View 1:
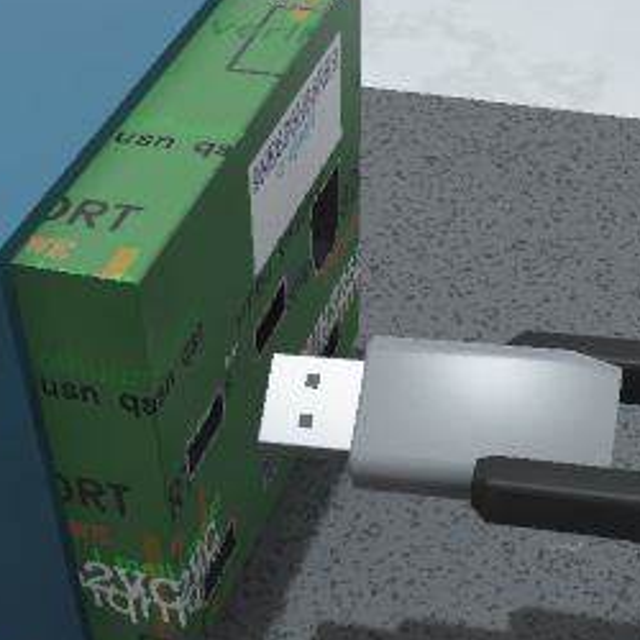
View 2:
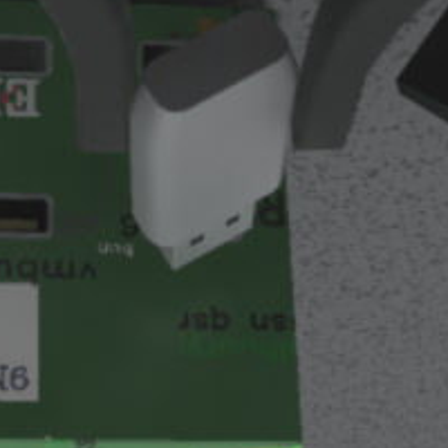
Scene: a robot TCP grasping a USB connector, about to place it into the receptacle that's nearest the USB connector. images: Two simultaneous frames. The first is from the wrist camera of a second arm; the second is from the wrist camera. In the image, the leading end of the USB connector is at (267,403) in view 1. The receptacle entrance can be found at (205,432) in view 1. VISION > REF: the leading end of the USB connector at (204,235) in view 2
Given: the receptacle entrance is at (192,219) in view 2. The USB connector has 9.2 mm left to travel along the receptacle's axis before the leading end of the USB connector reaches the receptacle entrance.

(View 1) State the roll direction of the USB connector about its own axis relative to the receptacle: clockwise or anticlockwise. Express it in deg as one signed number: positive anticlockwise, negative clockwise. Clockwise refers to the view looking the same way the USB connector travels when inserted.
+30
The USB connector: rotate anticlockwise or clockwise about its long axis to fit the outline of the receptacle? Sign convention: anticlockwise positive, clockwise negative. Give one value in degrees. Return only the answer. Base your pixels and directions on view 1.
-30
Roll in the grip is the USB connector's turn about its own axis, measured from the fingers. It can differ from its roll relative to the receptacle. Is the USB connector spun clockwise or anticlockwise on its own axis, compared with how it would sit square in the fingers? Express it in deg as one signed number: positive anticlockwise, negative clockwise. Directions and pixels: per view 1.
+30
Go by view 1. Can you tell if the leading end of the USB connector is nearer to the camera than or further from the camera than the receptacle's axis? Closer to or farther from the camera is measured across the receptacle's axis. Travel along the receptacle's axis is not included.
nearer
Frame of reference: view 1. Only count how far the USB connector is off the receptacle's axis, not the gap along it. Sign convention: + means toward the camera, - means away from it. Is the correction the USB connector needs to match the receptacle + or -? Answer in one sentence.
The correction is -.
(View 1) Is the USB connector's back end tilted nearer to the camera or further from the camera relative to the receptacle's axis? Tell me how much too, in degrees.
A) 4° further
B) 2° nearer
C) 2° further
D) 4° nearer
A
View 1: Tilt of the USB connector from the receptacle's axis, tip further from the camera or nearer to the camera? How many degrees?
nearer, 4°
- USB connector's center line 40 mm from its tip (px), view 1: (592,433)
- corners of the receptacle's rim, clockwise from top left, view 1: (220,388), (223,417), (190,477), (186,448)
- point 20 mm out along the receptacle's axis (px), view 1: (349,460)
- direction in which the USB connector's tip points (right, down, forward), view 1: [-0.96, -0.13, 0.25]
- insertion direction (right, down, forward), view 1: [-0.93, -0.22, 0.30]
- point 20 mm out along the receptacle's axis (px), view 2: (213,146)
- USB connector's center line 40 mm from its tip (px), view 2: (215,72)
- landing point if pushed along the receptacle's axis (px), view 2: (195,266)
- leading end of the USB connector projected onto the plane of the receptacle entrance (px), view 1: (200,391)
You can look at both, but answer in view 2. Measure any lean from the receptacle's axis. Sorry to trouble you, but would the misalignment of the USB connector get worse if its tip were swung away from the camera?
Yes
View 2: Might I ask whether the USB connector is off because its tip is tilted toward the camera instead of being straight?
No
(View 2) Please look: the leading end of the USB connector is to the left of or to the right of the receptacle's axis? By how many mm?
right, 2.1 mm
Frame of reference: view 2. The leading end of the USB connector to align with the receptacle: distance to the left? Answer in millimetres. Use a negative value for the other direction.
+2.1
